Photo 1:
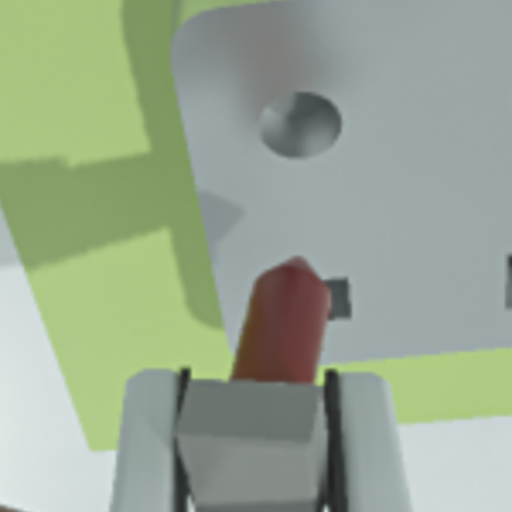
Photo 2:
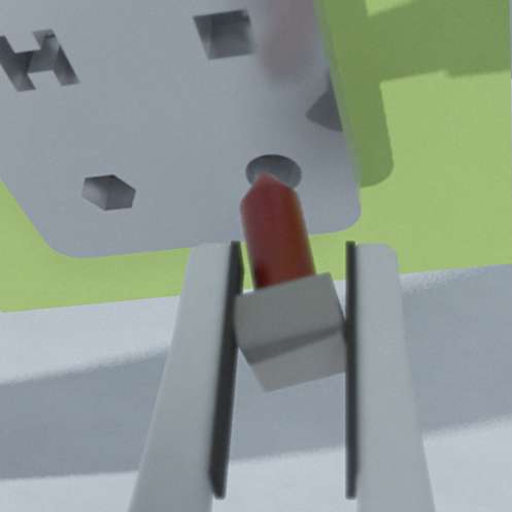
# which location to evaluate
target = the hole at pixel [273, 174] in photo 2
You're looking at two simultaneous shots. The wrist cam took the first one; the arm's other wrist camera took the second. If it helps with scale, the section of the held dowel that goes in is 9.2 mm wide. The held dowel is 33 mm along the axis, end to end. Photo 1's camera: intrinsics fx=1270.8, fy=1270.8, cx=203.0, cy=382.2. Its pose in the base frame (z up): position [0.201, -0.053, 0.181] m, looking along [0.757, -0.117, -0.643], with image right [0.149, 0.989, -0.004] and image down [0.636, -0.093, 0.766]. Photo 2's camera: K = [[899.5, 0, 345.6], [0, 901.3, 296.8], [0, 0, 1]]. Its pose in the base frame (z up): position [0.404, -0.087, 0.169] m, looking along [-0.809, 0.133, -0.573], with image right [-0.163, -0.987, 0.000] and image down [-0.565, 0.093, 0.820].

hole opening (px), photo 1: [300, 126]
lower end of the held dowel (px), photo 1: [298, 263]
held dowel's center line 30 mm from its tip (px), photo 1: [253, 464]
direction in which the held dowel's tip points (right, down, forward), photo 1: [0.20, -0.74, 0.64]
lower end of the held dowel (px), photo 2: [264, 178]
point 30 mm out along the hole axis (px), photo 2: [264, 322]
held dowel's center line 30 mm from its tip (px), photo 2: [297, 343]
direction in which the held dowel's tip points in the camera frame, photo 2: [-0.20, -0.81, 0.55]
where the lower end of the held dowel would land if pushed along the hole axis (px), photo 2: [268, 126]
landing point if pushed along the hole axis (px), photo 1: [294, 199]
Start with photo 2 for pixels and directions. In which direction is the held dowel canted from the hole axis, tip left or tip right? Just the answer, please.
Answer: left
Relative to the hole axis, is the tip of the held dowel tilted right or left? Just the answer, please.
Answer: left
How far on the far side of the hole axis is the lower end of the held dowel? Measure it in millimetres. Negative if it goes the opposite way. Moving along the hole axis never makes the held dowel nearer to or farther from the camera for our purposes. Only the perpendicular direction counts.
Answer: -11.0
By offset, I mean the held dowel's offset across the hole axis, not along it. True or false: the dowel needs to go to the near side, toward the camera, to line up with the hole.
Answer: False
